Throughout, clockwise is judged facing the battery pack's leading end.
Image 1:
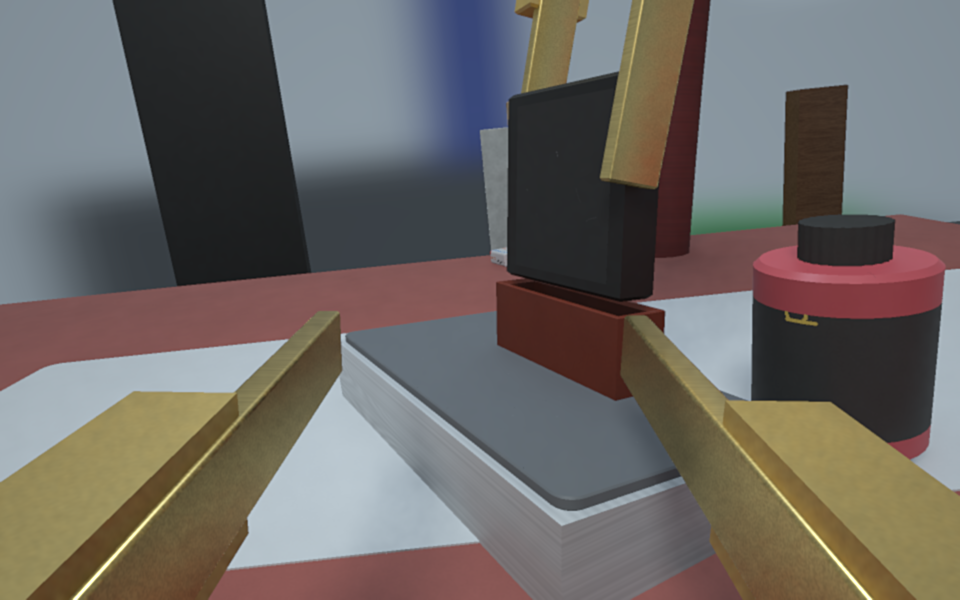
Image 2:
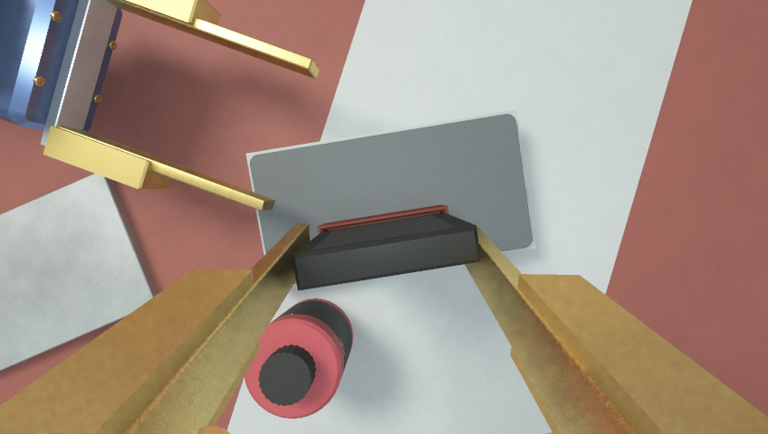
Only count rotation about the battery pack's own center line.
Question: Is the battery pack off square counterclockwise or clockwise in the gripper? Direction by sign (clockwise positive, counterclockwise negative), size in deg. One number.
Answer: +10
